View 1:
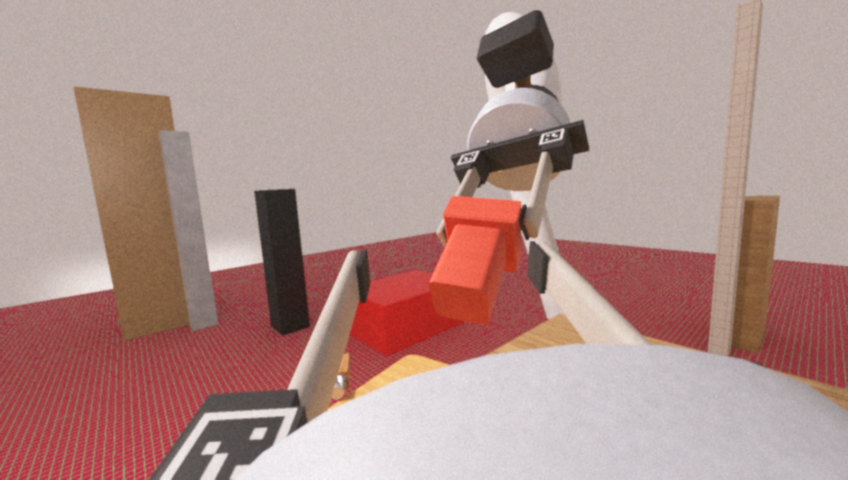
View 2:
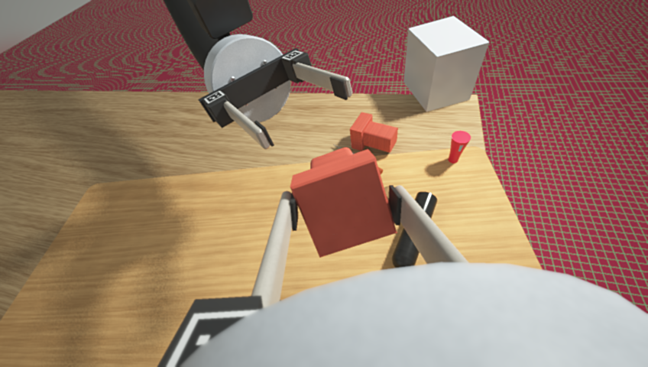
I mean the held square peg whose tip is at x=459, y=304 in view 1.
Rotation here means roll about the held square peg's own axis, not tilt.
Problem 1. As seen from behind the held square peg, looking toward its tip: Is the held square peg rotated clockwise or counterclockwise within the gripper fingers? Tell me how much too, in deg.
Counterclockwise, 17°
